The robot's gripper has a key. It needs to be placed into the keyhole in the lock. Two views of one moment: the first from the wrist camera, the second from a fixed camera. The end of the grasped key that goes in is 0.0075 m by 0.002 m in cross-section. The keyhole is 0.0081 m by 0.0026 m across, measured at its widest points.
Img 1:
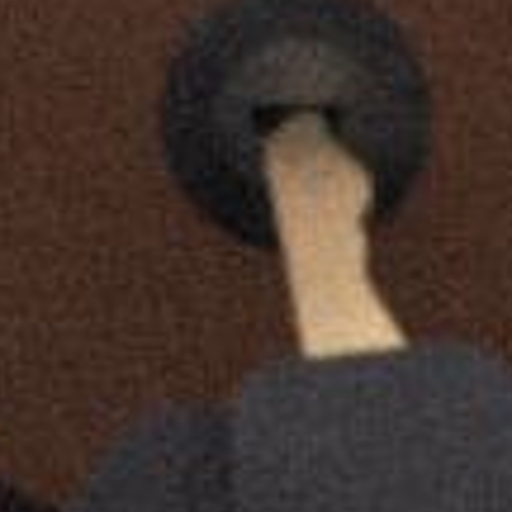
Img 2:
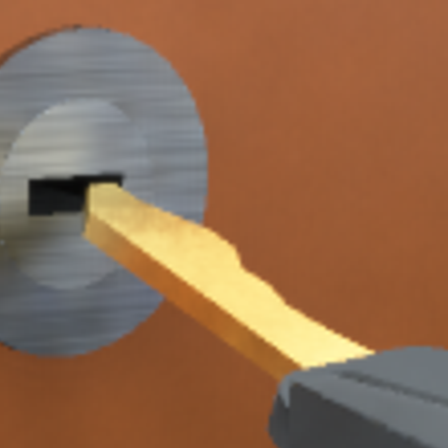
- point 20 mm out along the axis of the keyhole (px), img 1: x=292, y=214
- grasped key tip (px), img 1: x=305, y=124
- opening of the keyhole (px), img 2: x=75, y=194
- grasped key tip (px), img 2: x=97, y=196

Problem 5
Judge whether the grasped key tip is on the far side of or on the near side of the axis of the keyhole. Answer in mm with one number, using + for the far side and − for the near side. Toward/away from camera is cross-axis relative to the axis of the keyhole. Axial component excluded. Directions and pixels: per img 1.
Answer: 0
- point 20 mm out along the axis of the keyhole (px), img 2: x=245, y=246
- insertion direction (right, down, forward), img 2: [-0.56, -0.30, 0.77]

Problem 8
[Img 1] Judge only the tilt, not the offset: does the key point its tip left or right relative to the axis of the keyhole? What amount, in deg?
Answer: 9° left

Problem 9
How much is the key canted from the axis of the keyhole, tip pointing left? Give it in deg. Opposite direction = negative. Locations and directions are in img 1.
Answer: +9
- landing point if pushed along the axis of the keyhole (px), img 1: x=305, y=118
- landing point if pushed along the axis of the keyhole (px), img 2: x=85, y=193
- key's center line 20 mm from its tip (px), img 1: x=347, y=302
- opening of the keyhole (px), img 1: x=295, y=119
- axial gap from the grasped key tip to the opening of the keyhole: 2 mm
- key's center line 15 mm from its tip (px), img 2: x=238, y=299

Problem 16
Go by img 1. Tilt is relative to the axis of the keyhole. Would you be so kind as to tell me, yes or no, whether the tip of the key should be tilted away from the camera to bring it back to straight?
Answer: Yes
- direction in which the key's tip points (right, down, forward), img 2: [-0.64, -0.55, 0.53]

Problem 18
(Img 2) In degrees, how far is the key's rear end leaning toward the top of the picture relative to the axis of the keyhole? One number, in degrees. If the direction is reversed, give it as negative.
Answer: -15

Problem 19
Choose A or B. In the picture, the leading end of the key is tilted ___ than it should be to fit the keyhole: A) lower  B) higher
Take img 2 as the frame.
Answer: B
